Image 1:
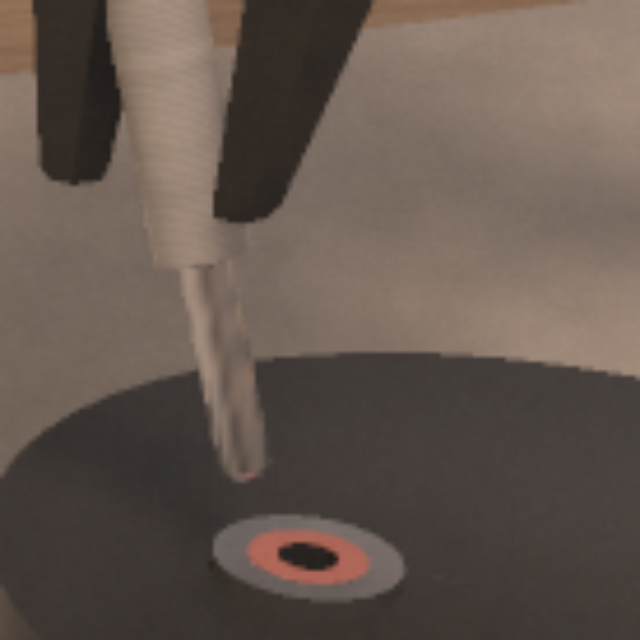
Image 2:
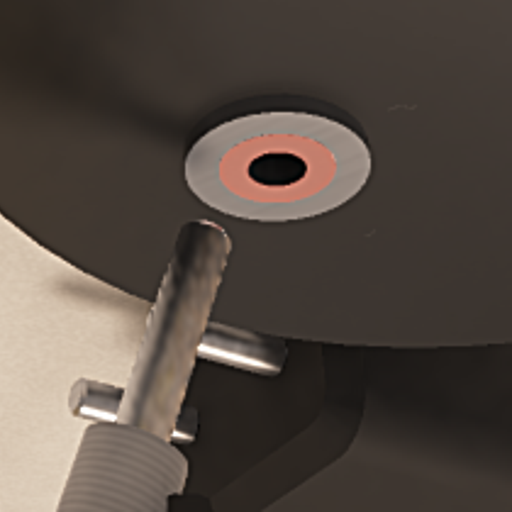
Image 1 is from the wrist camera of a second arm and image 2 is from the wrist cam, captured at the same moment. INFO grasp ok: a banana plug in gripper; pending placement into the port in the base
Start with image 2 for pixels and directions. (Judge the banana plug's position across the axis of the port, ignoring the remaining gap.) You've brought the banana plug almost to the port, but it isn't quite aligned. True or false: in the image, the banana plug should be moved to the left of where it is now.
False

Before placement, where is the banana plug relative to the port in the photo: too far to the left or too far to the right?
It's too far to the left.

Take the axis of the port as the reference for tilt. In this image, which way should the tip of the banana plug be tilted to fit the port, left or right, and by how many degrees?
Left, 18 degrees

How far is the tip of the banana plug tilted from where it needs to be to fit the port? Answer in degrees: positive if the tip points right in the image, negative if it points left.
+18°

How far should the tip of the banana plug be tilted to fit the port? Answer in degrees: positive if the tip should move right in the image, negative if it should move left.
-18°
